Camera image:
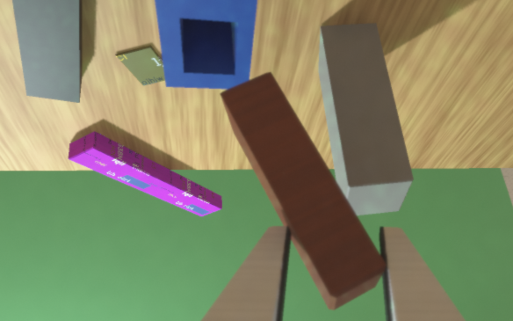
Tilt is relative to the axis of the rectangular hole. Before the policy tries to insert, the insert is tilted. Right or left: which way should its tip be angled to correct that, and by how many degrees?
Right, 21 degrees
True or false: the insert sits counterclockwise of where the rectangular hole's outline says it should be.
True.
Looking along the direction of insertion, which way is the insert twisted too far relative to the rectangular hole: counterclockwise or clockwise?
counterclockwise
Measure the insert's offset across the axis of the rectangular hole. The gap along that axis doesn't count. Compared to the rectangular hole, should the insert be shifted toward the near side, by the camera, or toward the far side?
Toward the near side, 4.3 mm.
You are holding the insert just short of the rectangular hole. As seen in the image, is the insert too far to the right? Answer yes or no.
Yes
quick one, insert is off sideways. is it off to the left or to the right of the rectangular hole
to the right
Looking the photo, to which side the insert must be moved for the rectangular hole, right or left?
Left
